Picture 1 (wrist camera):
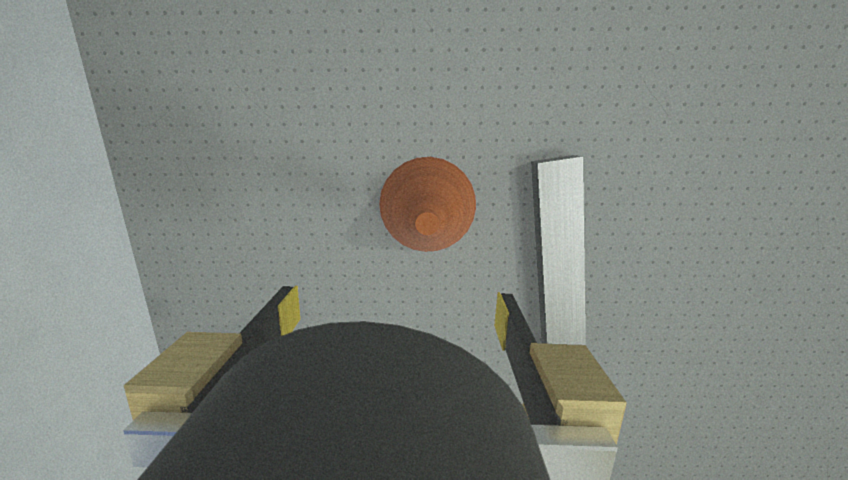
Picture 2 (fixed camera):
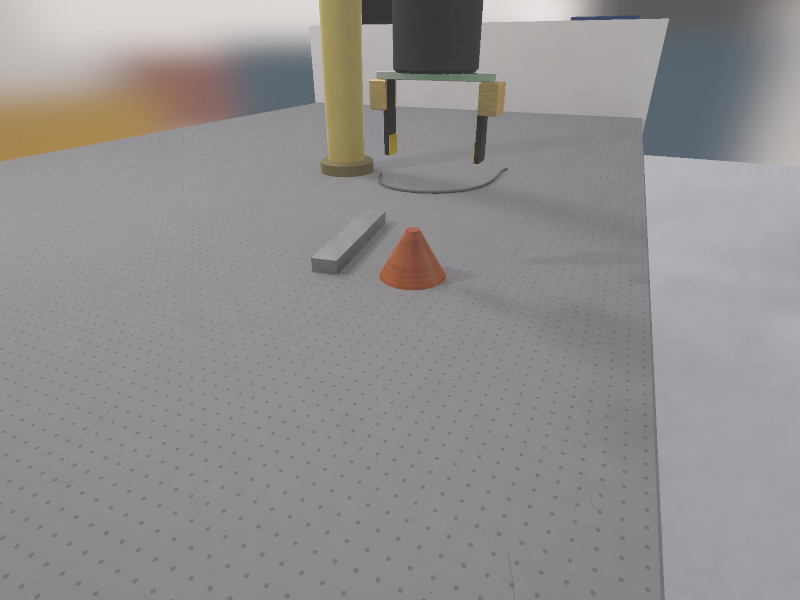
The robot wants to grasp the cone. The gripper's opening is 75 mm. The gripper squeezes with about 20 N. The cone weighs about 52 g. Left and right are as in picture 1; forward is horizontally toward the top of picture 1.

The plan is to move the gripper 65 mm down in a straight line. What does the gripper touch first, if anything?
Nothing
